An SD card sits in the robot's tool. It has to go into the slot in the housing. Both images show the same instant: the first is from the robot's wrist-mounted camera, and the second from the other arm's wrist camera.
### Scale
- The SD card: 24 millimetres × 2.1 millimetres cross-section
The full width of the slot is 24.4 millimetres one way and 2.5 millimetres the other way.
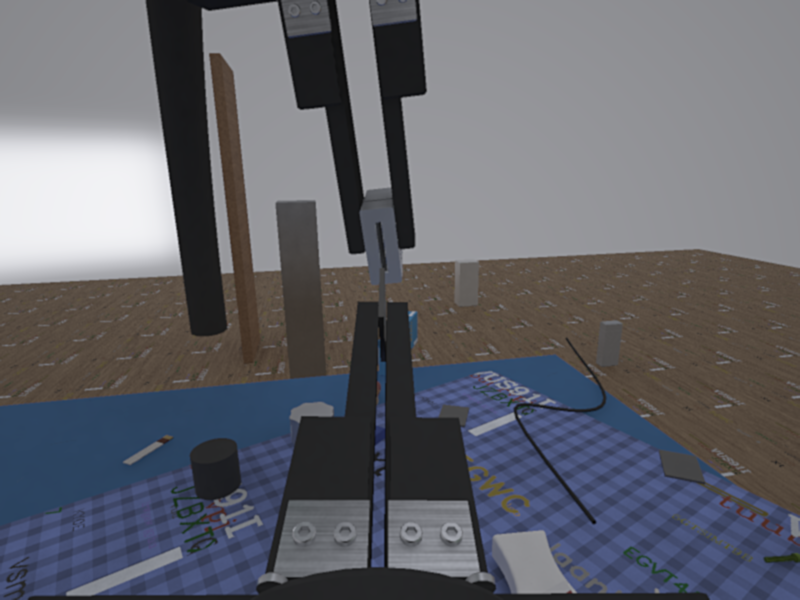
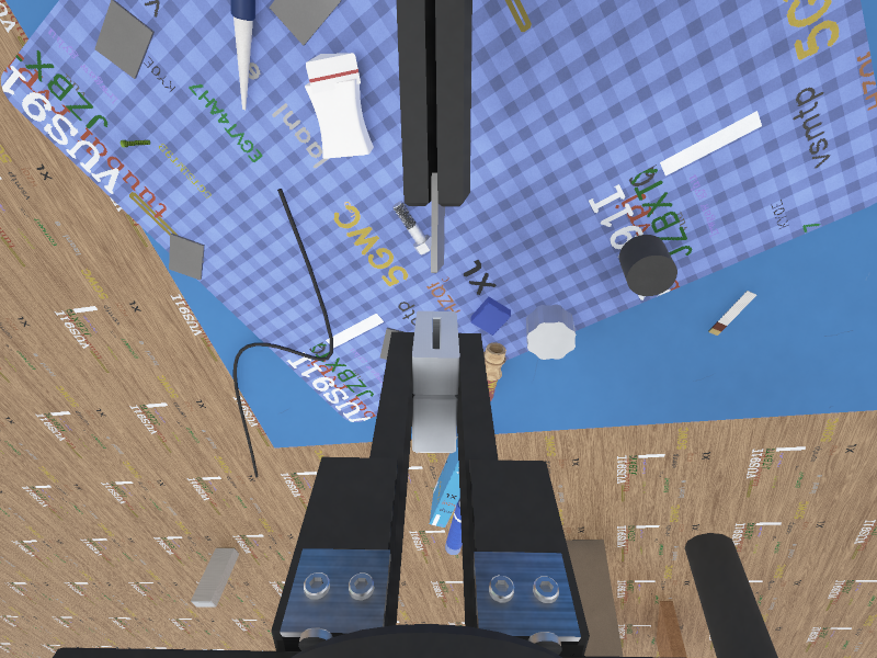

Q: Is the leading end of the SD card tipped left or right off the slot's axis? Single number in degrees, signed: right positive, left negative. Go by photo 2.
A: 0

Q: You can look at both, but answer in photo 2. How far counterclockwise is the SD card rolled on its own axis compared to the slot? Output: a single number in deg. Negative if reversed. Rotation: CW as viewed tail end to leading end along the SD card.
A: -6

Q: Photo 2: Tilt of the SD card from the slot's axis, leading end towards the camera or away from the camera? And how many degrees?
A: towards, 11°

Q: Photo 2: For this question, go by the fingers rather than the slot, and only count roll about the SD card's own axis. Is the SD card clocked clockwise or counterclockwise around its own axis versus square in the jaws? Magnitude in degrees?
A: counterclockwise, 3°

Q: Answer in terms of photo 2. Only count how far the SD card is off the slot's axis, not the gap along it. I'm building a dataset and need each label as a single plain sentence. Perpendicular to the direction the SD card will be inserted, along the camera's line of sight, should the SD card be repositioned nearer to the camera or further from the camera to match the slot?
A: It should be repositioned nearer to the camera.

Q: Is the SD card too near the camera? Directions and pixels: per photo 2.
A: No
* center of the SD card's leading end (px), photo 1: (383, 290)
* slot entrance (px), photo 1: (381, 247)
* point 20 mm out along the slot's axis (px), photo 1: (379, 264)
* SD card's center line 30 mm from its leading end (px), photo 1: (382, 336)
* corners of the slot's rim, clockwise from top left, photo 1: (375, 222), (380, 222), (387, 271), (382, 272)
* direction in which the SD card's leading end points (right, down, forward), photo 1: [-0.02, -0.62, 0.78]
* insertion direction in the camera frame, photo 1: [0.01, -0.46, 0.89]
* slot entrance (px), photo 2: (436, 332)
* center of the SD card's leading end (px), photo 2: (437, 268)
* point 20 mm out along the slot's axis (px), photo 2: (437, 278)
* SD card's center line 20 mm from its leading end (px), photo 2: (438, 210)
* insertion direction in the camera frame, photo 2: [-0.02, 0.90, 0.43]
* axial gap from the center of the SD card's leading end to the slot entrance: 19 mm
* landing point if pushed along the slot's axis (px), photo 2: (436, 317)
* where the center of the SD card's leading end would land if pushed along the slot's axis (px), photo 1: (384, 272)
